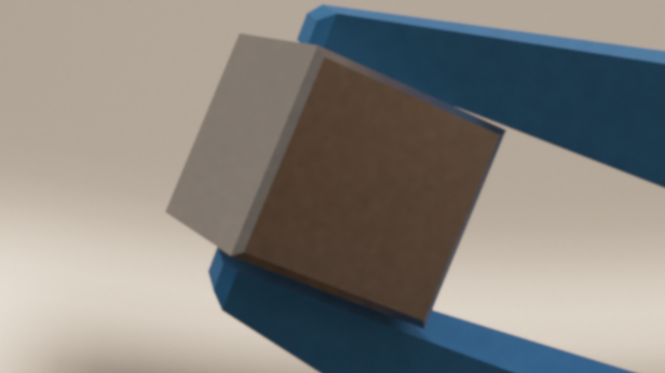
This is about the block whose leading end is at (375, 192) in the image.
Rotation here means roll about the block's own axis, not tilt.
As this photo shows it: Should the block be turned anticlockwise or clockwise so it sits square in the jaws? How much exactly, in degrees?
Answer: Anticlockwise, 4°

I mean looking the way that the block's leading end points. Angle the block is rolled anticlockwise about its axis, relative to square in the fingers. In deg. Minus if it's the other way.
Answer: 4

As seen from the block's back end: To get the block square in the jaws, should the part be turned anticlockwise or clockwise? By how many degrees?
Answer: Clockwise, 4°
